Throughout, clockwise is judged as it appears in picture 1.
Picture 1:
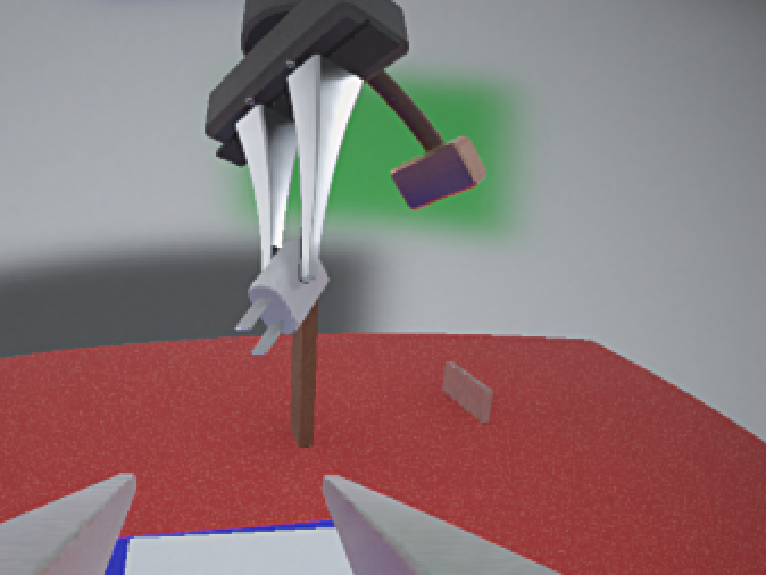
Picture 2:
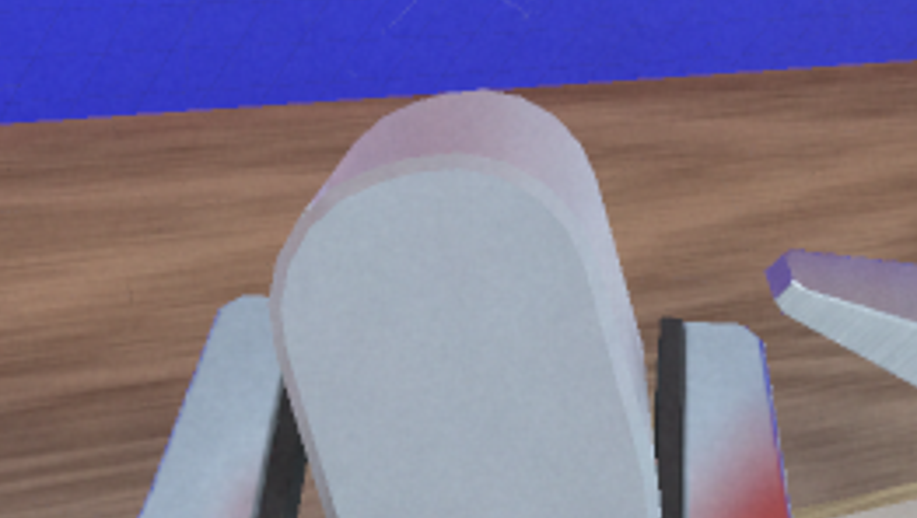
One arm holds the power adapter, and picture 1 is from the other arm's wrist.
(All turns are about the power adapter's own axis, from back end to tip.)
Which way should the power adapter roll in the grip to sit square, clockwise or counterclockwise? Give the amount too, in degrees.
Counterclockwise, 19 degrees
